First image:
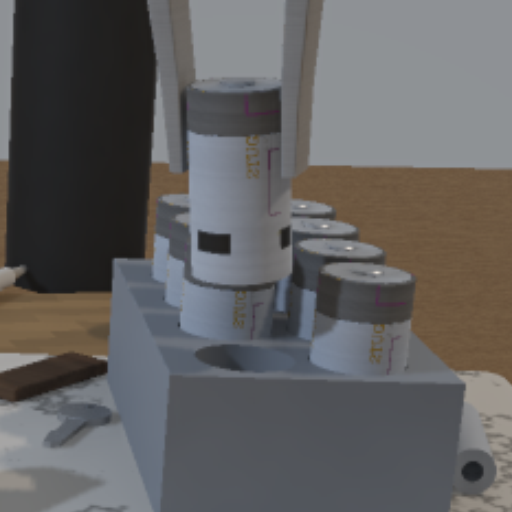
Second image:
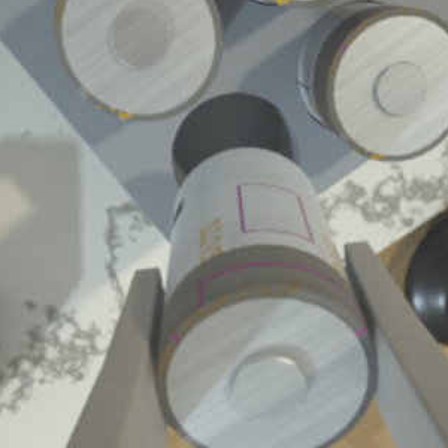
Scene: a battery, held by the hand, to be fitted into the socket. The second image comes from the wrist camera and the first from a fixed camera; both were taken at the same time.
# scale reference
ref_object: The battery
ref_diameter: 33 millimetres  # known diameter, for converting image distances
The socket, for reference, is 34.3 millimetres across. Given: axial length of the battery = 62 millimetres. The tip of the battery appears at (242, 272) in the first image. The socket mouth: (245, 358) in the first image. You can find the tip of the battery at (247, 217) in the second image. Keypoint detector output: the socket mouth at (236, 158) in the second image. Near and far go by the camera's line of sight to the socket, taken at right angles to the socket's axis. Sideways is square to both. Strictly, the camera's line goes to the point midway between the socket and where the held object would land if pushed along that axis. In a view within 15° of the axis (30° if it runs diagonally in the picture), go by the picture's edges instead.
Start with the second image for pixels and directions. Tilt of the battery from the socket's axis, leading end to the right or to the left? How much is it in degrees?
Right, 6°

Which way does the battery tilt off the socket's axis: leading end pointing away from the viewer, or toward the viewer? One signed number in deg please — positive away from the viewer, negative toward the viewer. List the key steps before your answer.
Leading end at (247, 217)
50 mm back along its center line: (263, 342)
If it were straight, that would be at (287, 319)
The difference has a component of 13.1 px away from the viewer
At about 5.39 px/mm, that's 13.1 / 5.39 = 2.4 mm
Its back end leans asin(2.4 / 50) = 3° that way, so its leading end points toward the viewer
Final answer: -3

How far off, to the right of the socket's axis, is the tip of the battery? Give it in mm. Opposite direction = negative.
-3.3

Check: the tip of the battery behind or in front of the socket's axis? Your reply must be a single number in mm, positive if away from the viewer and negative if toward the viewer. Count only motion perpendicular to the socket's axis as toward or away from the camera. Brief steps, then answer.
The second image: leading end at (247, 217), socket at (236, 158)
The first image: leading end at (242, 272), socket at (245, 358)
Let g be the gap along the axis, d the offset away from the second image's camera, and s the offset to the right in the second image
s ≈ -3.3 mm
In the second image it looks 12.9 mm out along the axis: 0.27 g + 0.96 d + 0.03 s = 12.9
In the first image it looks 27.7 mm out along the axis: 0.97 g - 0.26 d - 0.01 s = 27.7
Solving: g = 29.9 mm, d = 5.1 mm
Final answer: 5.1

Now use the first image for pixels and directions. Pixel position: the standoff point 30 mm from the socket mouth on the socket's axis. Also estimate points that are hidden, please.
(252, 270)

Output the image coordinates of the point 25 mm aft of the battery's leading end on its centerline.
(240, 197)

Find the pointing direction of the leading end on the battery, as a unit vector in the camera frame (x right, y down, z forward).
[0.02, 0.93, 0.37]

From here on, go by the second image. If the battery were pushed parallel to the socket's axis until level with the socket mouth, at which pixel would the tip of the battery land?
(232, 180)

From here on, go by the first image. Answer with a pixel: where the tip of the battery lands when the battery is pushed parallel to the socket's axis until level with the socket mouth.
(234, 361)

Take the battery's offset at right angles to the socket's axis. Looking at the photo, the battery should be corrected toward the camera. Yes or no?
No

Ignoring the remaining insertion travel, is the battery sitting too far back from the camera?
No.
